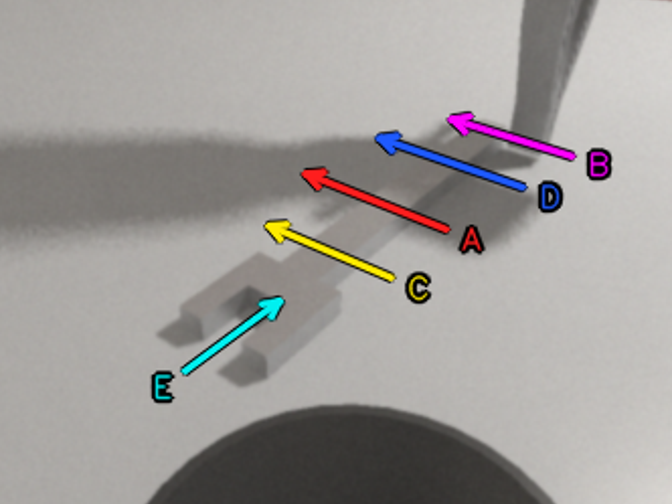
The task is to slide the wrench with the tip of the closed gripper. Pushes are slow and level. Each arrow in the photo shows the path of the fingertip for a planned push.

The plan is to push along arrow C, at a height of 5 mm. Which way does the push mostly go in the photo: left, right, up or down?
left

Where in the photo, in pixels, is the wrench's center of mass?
[379, 219]

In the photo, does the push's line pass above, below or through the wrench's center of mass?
Below it

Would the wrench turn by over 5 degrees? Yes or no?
Yes
